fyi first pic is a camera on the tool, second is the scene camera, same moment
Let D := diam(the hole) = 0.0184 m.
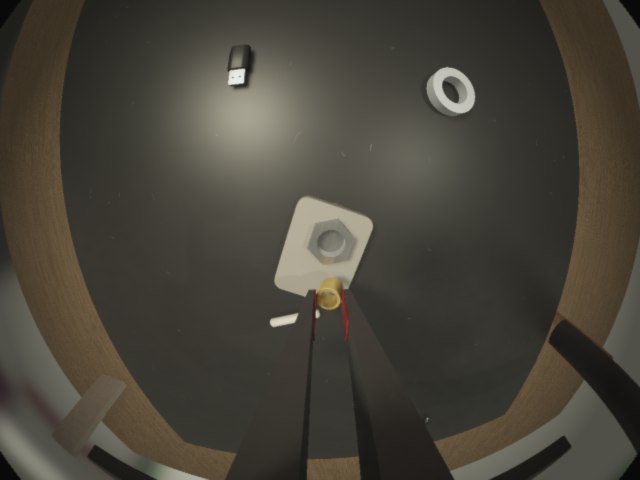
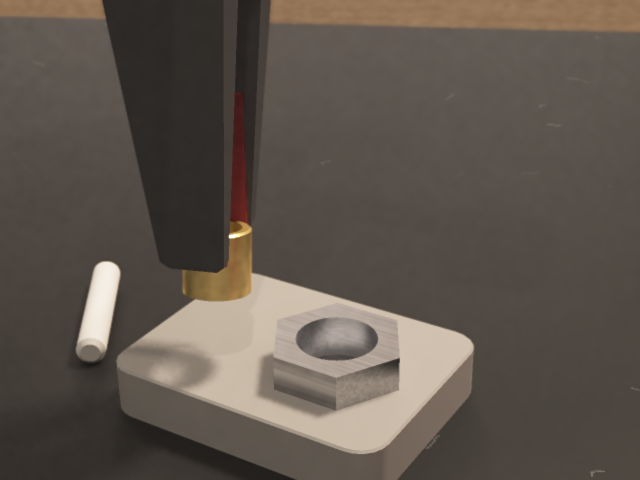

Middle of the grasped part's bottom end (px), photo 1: (332, 288)
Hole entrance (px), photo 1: (331, 243)
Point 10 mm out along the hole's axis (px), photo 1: (331, 248)
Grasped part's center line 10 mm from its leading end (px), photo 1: (329, 295)
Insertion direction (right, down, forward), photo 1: [0.01, -0.27, 0.96]
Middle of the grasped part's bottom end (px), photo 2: (217, 290)
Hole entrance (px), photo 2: (336, 338)
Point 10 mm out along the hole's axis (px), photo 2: (336, 299)
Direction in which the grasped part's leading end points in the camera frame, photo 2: [-0.02, 0.96, 0.27]
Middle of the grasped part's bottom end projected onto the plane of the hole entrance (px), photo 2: (219, 326)
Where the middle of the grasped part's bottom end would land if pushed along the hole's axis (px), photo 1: (331, 281)

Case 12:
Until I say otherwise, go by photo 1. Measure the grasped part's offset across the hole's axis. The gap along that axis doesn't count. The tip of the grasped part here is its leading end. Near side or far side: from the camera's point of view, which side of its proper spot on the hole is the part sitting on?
Far side

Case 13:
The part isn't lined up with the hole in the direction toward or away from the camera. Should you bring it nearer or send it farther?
Nearer

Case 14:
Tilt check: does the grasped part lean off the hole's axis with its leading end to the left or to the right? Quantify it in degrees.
Right, 11°

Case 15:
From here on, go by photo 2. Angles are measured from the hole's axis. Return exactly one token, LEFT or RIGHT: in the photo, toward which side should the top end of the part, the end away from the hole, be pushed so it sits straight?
LEFT

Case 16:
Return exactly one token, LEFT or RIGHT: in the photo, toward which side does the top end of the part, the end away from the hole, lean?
RIGHT

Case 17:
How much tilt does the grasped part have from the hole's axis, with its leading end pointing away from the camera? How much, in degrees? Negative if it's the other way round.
-11

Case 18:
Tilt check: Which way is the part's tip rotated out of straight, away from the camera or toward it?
The tip is rotated 11° toward the camera.
